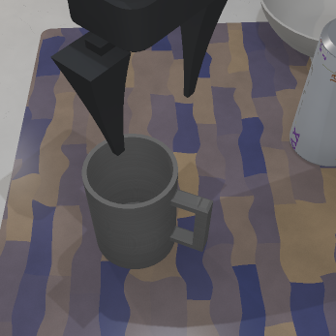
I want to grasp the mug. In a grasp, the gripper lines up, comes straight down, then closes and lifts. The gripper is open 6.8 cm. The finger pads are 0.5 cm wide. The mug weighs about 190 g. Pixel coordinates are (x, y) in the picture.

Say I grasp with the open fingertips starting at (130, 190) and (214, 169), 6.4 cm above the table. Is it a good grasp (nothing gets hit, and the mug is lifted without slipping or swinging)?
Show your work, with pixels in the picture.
Way in: clear.
The fingers overlap it by 2.5 cm from their tips.
Width at the pads: 0.3 cm
Once gripped, the pads press on it about 5° from head-on.
Weight: about 190 g
Center of mass: (140, 211), 2.8 cm horizontally from the middle of where it's gripped
The pads can hold that.
Answer: Yes.
